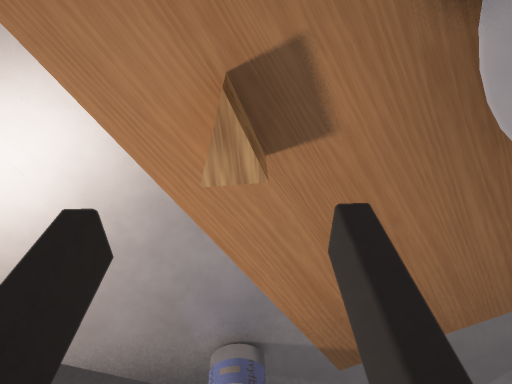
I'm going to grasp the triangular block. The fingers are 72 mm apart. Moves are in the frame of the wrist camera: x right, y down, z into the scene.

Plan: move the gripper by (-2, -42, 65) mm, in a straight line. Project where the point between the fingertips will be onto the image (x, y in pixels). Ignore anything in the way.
(229, 135)

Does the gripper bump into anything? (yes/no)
no
